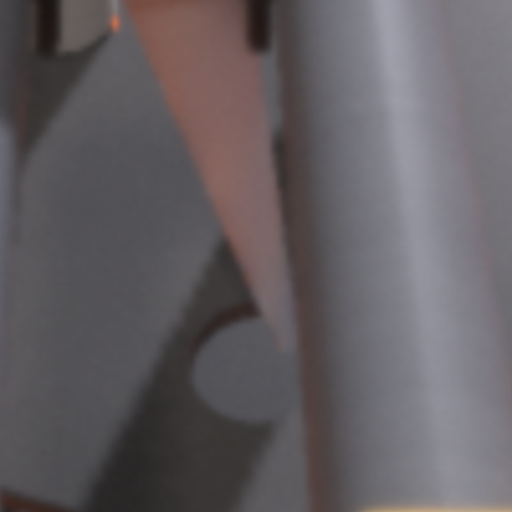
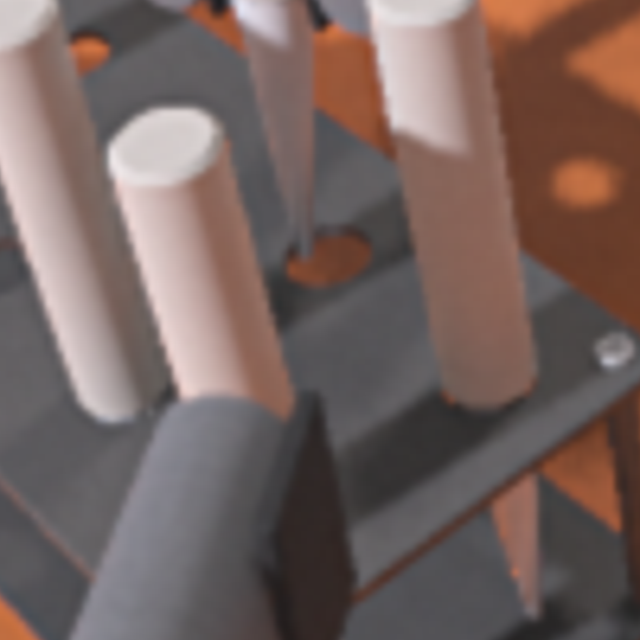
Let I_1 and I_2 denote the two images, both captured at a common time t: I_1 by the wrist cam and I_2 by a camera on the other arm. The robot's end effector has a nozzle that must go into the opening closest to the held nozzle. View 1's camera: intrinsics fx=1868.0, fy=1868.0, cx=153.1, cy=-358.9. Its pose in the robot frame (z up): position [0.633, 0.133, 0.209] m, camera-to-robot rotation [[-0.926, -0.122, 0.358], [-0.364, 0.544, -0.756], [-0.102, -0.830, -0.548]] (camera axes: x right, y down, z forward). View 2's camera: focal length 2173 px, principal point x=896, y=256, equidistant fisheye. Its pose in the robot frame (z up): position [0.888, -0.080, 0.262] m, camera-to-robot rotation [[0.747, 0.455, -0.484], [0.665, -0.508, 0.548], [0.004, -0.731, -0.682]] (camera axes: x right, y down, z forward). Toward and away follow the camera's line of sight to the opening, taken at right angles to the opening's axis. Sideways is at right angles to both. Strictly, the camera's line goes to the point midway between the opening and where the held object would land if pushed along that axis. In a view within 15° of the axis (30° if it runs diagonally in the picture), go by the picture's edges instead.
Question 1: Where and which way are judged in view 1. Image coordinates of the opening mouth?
x=257, y=360
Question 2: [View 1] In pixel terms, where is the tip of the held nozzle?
x=286, y=341
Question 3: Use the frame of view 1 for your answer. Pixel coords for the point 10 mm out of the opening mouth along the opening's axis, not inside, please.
x=249, y=292
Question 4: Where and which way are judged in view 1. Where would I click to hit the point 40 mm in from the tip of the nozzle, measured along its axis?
x=202, y=43
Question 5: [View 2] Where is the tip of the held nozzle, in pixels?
x=305, y=255
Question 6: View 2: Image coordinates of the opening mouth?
x=328, y=254
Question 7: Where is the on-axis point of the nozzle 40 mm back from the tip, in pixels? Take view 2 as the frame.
x=280, y=43
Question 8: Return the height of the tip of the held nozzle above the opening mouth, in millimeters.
0 mm
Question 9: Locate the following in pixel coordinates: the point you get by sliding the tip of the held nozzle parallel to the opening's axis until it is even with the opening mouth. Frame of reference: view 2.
x=305, y=256
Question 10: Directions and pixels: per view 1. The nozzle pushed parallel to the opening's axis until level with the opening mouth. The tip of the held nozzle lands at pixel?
x=287, y=343
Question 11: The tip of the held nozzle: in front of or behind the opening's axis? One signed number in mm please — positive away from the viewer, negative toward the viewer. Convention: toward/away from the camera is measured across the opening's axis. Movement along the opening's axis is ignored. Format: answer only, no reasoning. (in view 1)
1
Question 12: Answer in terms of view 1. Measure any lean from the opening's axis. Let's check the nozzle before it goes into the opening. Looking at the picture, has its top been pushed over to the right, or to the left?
Left
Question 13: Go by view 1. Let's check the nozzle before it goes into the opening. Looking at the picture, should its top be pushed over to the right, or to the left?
Right
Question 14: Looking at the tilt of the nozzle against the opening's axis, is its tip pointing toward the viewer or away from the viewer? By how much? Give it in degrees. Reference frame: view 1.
toward, 1.1°
